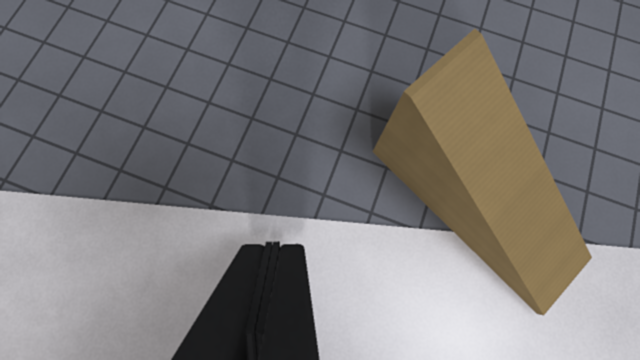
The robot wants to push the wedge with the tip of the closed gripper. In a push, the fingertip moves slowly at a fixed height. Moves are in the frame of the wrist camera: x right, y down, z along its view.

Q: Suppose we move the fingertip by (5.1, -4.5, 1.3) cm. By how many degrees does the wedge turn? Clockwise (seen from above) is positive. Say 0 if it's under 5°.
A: 44
